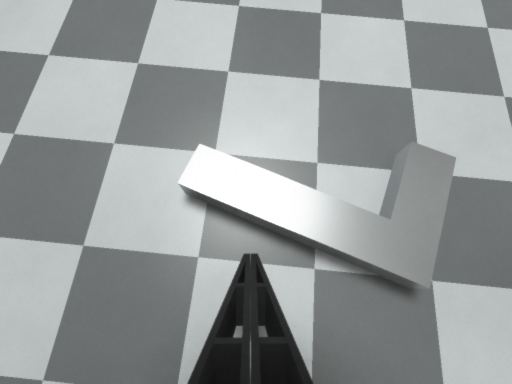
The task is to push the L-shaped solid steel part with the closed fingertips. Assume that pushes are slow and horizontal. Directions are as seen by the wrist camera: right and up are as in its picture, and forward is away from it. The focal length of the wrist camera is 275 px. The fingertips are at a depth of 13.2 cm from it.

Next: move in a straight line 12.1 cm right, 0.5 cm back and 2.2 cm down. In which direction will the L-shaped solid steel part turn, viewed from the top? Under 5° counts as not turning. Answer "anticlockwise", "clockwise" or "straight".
straight
